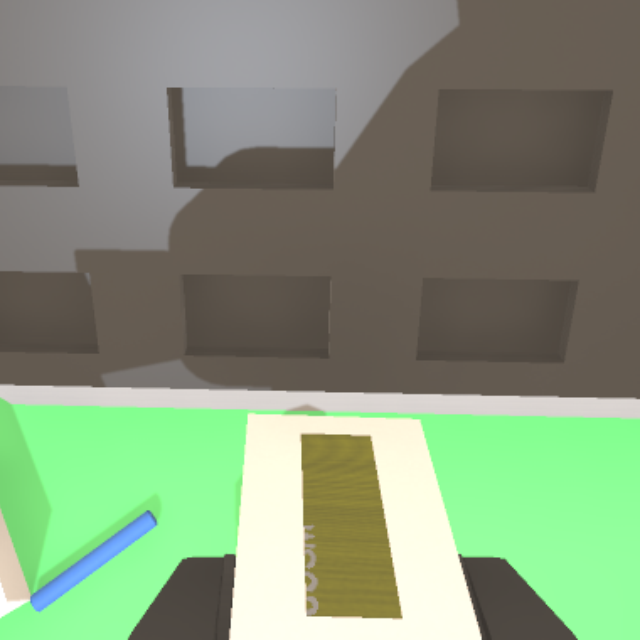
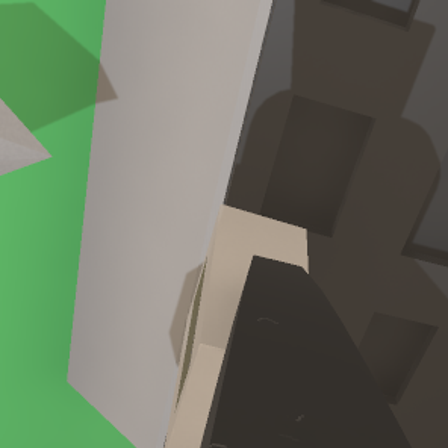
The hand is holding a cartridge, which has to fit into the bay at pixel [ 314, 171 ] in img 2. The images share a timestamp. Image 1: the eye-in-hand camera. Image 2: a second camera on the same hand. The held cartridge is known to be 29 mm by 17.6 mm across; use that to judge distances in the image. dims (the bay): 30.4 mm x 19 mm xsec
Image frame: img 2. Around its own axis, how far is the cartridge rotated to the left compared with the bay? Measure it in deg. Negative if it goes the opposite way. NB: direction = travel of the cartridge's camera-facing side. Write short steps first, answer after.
Across its leading end, its midline runs from (203, 263) to (283, 285)
Matched to the bay, that would run from (202, 265) to (284, 284)
So it's rolled about 2° to the right
So: -2

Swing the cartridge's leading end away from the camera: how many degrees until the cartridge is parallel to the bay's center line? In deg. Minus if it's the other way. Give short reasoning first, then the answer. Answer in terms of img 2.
If it were straight, the cartridge would be seen about 32° from end-on
It's seen about 34° from end-on
Its back end leans 34 - 32 = 2° further from the camera, so its leading end points nearer to the camera
So: 2

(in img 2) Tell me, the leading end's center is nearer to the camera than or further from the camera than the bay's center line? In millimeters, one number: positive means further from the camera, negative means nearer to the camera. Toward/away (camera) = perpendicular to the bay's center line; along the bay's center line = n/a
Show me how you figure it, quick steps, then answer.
Img 2: leading end at (243, 274), bay at (314, 171)
Img 1: leading end at (330, 456), bay at (255, 317)
Let g be the gap along the axis, d the offset away from img 2's camera, and s the offset to the right in img 2
s ≈ -16.0 mm
In img 2 it looks 18.7 mm out along the axis: 0.4 g + 0.91 d + 0.11 s = 18.7
In img 1 it looks 21.8 mm out along the axis: 0.49 g - 0.38 d - 0.78 s = 21.8
Solving: g = 27.2 mm, d = 10.5 mm
So: 10.5

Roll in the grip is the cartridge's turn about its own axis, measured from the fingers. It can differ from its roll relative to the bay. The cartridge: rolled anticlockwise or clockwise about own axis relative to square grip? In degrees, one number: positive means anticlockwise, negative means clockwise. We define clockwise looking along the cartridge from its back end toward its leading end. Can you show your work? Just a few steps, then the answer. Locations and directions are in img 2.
Across its leading end, its midline runs from (203, 263) to (283, 285)
Square in the fingers, that would run from (202, 265) to (284, 284)
So it's rolled about 2° clockwise
So: -2

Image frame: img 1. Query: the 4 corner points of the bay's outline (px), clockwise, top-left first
(178, 274), (331, 276), (329, 358), (184, 355)

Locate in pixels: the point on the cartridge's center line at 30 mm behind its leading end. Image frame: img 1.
(343, 609)

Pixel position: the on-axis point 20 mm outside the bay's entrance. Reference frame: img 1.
(246, 372)

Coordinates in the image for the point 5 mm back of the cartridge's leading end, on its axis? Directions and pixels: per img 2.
(242, 288)

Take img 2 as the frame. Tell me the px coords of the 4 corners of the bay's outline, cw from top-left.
(293, 94), (376, 118), (332, 237), (258, 218)

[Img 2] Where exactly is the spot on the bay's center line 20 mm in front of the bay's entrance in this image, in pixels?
(319, 210)

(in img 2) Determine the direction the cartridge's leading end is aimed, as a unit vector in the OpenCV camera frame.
[0.00, -0.67, 0.74]

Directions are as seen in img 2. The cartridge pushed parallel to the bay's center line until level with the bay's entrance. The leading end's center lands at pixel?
(247, 215)

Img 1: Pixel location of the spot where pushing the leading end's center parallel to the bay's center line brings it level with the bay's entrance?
(327, 369)
